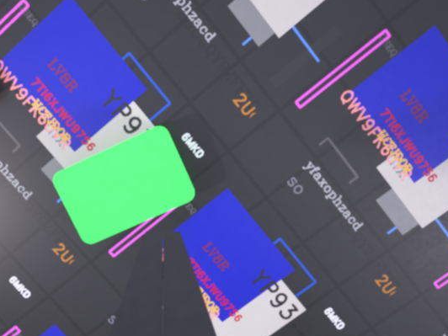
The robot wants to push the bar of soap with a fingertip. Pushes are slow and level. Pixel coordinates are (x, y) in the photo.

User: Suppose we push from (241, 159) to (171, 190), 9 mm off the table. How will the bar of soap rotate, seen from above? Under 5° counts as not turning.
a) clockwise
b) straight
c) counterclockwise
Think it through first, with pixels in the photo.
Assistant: In the photo, it goes mostly left.
The center of mass is at (125, 183).
The push's line passes below the center of mass.
Pushing left, below the center of mass, turns it clockwise.
Answer: a
